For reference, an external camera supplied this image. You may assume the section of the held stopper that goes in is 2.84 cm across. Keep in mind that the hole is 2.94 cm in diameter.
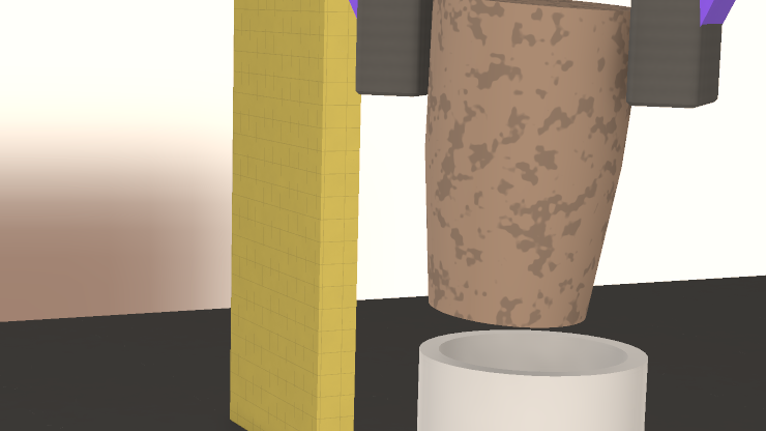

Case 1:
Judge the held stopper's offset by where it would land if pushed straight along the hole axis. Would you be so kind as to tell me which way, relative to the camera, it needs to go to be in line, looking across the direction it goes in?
Away from the camera
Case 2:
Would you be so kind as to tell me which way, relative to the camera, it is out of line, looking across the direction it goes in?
Toward the camera
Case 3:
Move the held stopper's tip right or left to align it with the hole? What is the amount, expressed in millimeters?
right, 4 mm
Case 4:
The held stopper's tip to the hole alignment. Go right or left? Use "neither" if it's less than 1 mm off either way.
right
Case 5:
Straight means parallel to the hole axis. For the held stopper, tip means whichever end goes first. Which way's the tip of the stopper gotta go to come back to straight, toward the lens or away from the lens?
Toward
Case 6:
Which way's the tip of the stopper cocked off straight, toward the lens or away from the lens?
Away
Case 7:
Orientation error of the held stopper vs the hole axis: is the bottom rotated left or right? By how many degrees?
left, 4 deg
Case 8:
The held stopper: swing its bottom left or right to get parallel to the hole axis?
right
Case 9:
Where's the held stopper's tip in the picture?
[506, 308]
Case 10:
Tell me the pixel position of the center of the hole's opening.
[532, 351]
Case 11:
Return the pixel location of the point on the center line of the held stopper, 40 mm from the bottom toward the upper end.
[535, 34]
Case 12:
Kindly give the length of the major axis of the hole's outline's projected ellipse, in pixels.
189 px
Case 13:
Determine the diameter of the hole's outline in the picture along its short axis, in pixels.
38 px
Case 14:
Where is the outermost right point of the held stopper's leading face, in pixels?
[585, 316]
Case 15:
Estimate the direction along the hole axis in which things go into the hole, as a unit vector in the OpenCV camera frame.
[-0.02, 0.98, 0.17]
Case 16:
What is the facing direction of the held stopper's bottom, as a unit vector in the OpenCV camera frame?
[-0.08, 0.97, 0.22]
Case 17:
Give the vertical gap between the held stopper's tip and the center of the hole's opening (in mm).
9 mm
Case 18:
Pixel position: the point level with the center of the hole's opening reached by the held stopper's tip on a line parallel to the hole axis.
[504, 368]
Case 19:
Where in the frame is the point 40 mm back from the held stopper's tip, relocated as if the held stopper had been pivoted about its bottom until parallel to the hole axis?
[517, 33]
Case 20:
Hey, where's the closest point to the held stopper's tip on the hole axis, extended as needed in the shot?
[535, 293]
